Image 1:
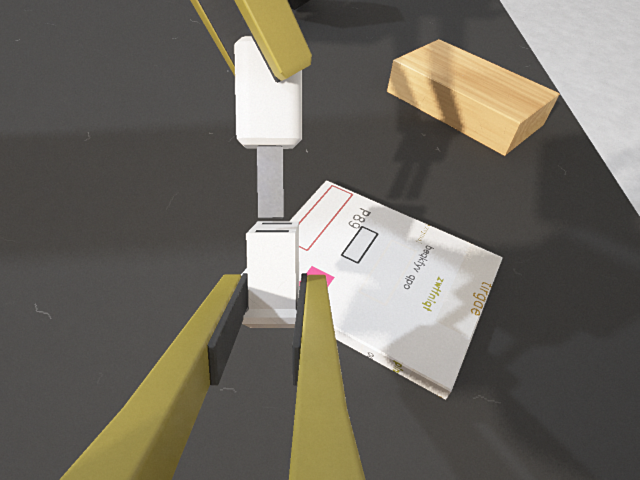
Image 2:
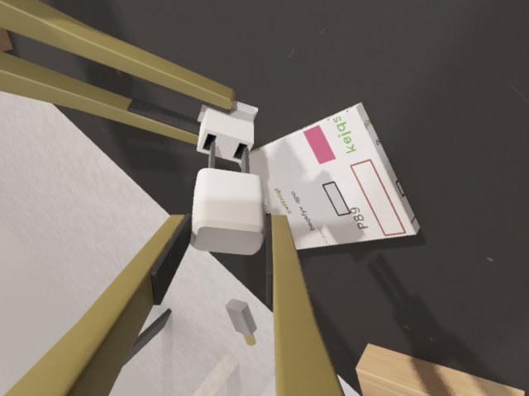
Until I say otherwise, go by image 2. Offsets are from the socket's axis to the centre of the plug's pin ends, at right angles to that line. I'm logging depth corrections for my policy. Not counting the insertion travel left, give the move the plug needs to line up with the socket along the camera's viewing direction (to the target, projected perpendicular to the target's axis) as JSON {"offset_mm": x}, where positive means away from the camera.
{"offset_mm": 0.9}
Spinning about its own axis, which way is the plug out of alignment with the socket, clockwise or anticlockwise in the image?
It's out anticlockwise.
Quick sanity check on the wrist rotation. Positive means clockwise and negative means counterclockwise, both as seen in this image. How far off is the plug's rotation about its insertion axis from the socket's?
-7°
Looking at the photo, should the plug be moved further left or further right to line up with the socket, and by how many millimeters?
Further left, 1.5 mm
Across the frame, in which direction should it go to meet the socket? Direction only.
left
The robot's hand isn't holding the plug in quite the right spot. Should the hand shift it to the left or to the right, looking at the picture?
It should shift it to the left.
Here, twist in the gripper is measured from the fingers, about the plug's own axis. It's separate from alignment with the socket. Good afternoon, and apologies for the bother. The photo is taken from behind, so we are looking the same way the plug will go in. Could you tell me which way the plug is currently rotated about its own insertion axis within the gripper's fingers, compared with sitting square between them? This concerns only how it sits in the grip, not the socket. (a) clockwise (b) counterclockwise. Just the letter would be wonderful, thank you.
a
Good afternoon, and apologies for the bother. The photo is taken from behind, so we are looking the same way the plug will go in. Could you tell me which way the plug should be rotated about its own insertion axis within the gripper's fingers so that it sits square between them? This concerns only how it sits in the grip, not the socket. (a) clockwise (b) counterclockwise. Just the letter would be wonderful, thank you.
b
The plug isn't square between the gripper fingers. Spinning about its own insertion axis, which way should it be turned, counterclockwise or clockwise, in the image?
counterclockwise
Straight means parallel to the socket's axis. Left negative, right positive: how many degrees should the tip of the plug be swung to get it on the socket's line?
2°
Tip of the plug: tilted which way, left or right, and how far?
2° to the left
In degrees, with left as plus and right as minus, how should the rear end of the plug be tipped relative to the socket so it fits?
+2°
